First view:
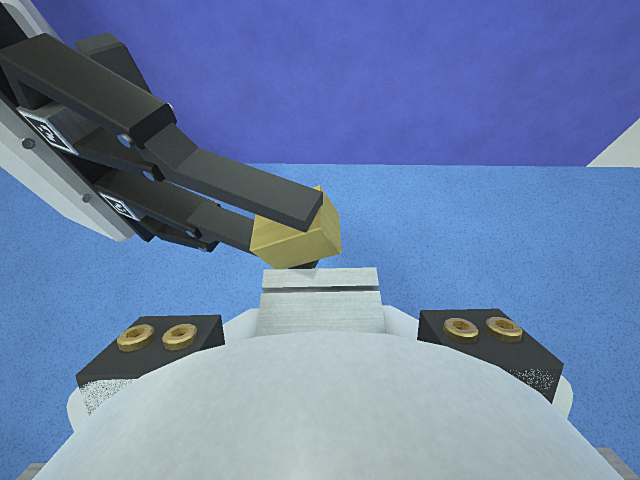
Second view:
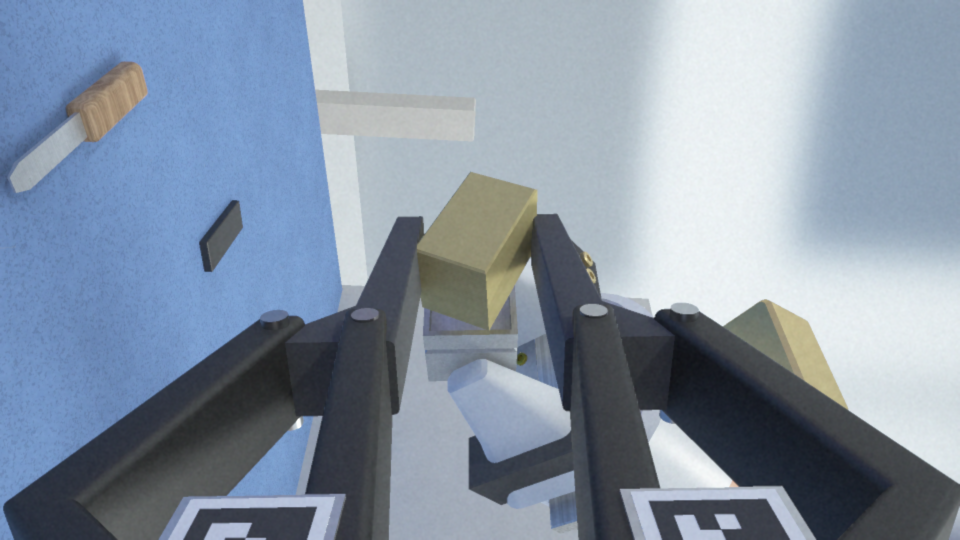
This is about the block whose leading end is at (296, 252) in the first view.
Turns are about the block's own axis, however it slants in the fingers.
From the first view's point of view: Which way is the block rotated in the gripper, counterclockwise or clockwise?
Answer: counterclockwise
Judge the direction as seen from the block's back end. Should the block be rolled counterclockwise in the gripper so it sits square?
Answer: yes
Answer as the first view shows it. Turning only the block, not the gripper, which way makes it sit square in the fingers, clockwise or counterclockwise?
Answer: clockwise
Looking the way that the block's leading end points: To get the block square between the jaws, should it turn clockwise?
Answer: no
